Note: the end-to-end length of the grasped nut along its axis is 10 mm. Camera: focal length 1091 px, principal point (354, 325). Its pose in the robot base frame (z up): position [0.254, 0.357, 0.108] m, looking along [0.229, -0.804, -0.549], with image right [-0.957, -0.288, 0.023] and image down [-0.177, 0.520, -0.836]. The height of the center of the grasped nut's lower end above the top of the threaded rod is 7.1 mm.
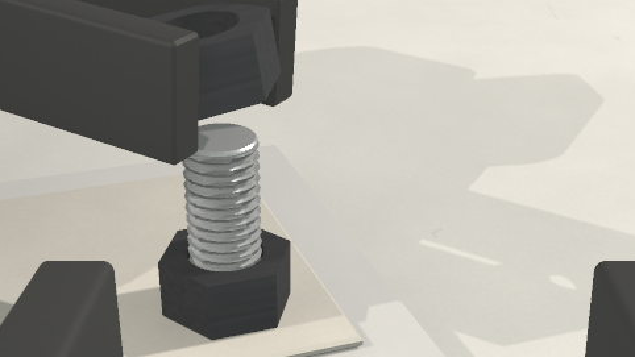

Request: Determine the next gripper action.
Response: Swing the grasped nut's rear end 9° to the right, pivoting on its lower end. Shift the grasped nut 0.9 mm to the right. Then push it straight on.

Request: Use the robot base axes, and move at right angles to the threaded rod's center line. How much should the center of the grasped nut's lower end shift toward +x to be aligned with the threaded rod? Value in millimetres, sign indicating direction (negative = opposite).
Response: -0.9

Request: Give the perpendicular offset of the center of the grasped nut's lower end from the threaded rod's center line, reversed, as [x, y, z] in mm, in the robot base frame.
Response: [-0.9, -0.3, 0.0]

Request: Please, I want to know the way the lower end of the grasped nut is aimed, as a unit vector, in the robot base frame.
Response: [-0.15, -0.05, -0.99]
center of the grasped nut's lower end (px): (211, 92)
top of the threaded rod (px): (219, 137)
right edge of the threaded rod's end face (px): (257, 136)
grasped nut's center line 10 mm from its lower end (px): (196, 27)
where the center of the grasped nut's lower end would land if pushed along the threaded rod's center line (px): (213, 137)
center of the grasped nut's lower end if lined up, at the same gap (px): (217, 92)
